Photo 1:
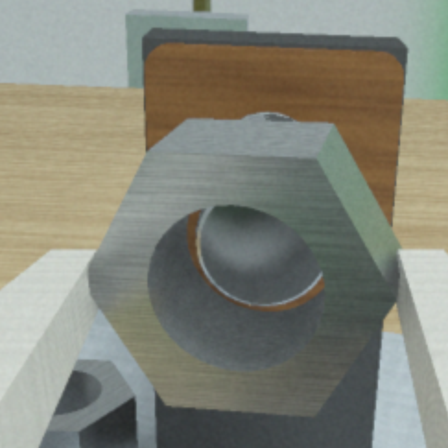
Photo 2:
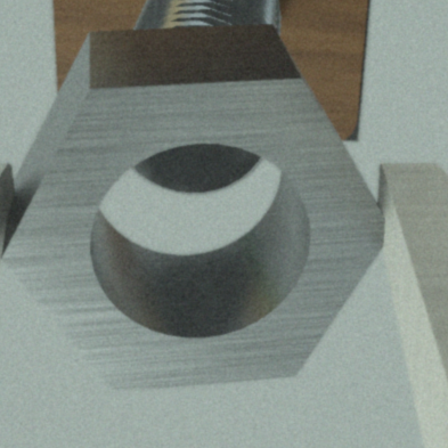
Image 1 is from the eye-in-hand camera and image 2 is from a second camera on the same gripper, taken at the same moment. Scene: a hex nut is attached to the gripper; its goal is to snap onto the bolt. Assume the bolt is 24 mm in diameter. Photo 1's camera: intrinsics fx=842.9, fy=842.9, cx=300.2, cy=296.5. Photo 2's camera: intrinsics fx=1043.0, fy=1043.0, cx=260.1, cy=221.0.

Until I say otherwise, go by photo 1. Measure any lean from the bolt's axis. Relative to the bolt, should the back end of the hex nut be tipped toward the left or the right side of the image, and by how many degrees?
Toward the right side, 9.7 degrees
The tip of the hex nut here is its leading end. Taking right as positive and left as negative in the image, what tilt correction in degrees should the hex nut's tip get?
-9.7°
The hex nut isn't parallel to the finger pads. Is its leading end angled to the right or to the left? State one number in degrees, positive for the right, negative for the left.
+8.3
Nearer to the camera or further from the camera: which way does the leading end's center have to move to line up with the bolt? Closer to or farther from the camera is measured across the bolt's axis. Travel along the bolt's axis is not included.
further
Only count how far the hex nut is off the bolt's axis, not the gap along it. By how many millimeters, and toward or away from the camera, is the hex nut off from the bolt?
3.9 mm toward the camera.
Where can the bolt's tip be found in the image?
x=264, y=246
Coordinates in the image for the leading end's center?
x=262, y=240
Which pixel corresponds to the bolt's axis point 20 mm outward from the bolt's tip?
x=262, y=294
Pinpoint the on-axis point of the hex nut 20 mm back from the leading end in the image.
x=235, y=290
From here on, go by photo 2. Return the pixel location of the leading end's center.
x=186, y=170
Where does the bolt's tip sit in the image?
x=190, y=120
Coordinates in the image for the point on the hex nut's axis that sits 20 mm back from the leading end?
x=201, y=243
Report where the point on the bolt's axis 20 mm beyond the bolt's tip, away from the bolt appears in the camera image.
x=176, y=182
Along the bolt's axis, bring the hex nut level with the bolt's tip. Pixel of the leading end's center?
x=191, y=147
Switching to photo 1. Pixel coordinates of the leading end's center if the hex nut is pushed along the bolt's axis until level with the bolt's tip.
x=263, y=224
